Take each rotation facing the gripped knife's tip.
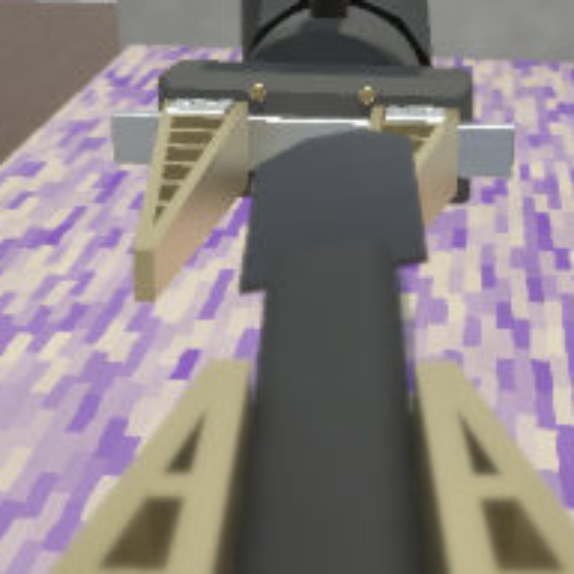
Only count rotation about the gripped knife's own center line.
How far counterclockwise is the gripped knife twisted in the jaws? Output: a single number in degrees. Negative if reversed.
-12

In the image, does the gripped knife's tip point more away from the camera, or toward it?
away
